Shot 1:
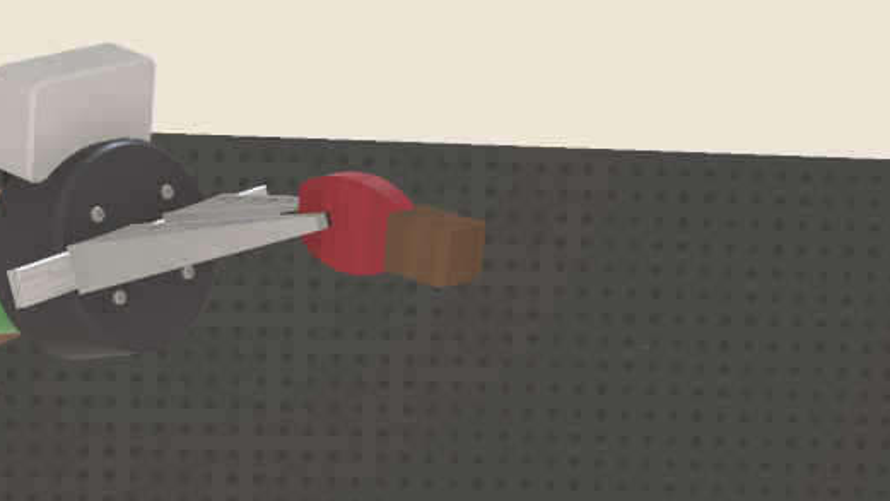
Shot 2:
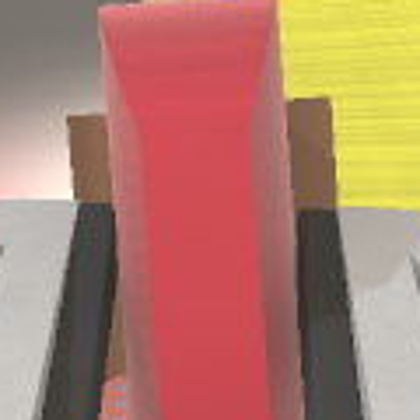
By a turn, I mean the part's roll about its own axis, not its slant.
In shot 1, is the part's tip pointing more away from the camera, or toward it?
Toward
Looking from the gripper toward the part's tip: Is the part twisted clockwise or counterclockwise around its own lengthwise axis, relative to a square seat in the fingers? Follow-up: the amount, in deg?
Counterclockwise, 6°
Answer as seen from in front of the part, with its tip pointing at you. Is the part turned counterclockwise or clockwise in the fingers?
Clockwise
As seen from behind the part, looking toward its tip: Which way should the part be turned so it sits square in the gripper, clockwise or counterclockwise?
Clockwise
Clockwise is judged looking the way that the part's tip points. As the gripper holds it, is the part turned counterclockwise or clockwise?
Counterclockwise
